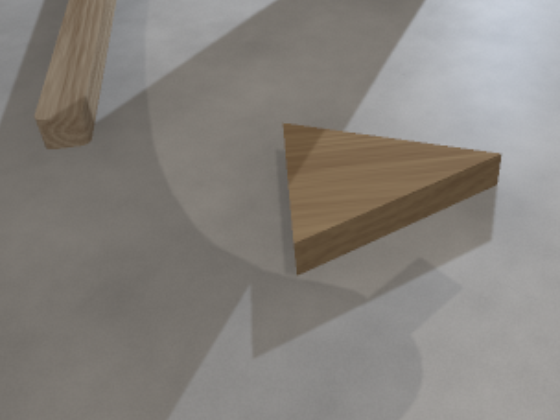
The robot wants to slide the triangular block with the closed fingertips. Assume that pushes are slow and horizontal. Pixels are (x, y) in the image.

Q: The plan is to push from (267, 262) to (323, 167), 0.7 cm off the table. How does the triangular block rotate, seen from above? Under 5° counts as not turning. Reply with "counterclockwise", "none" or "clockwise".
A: clockwise
